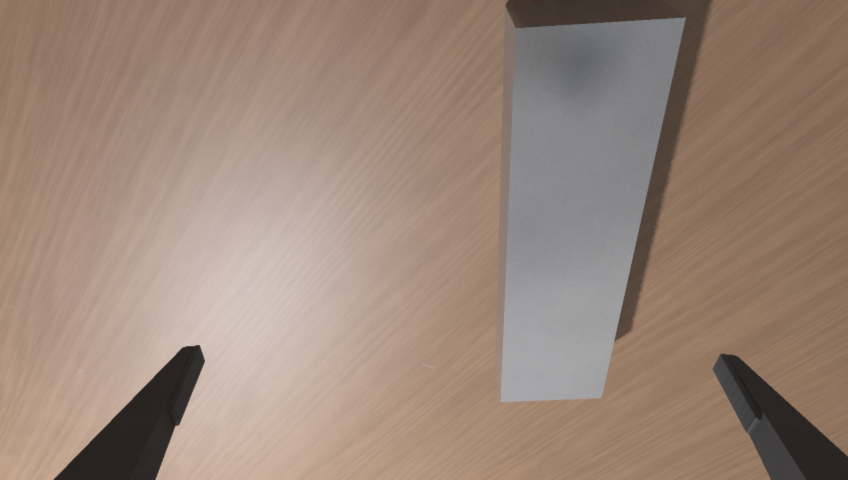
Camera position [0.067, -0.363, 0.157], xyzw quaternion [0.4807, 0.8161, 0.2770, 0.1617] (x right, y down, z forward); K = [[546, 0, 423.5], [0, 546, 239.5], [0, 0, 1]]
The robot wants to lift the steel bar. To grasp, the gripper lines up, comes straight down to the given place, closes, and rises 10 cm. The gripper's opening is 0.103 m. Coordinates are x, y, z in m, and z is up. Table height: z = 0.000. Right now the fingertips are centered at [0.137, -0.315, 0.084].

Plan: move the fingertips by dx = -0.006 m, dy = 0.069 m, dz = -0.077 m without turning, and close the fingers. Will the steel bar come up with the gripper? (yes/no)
yes
